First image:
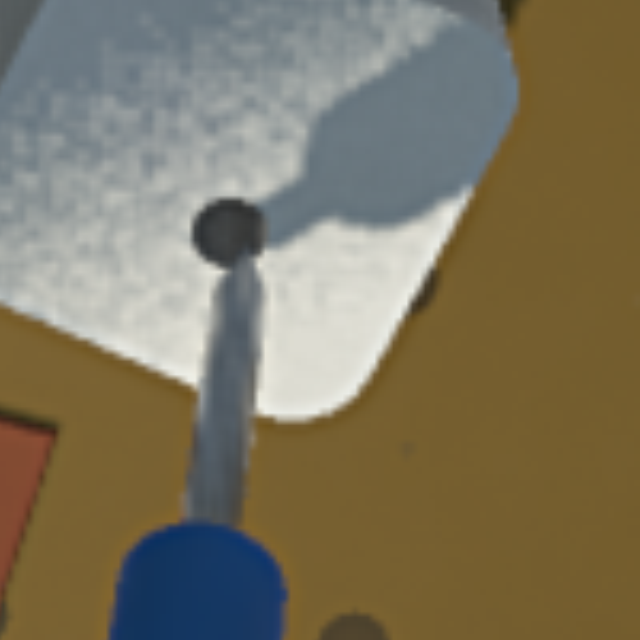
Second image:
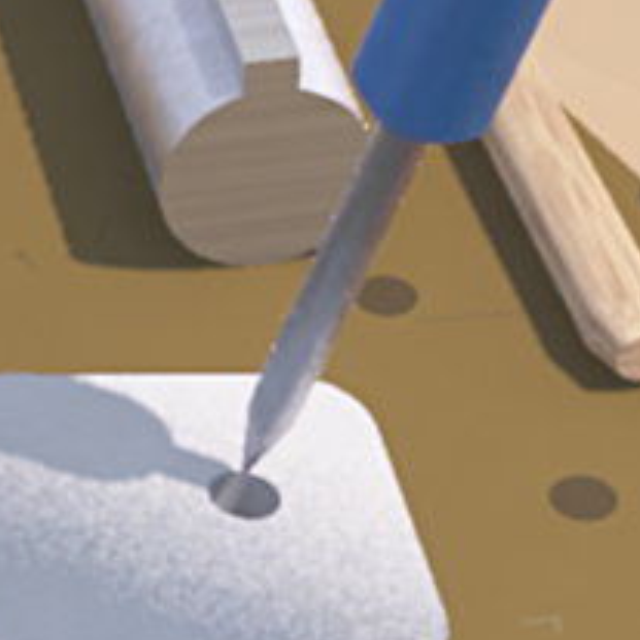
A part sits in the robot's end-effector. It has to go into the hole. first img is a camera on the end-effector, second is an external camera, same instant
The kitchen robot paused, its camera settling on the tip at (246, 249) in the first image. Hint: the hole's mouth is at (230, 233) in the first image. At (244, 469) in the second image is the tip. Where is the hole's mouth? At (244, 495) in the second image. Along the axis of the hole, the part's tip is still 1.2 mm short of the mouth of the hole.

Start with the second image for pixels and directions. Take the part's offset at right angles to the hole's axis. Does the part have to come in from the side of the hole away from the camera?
Yes
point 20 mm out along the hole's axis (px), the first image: (240, 395)
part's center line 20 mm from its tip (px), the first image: (219, 452)
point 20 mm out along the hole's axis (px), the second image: (300, 252)
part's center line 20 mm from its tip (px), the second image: (353, 238)
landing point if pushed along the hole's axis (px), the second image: (241, 484)
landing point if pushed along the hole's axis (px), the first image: (245, 240)
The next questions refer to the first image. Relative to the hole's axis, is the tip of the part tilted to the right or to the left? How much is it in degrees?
7 degrees right
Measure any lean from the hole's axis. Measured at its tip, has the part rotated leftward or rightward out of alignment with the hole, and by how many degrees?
Rightward, 7°
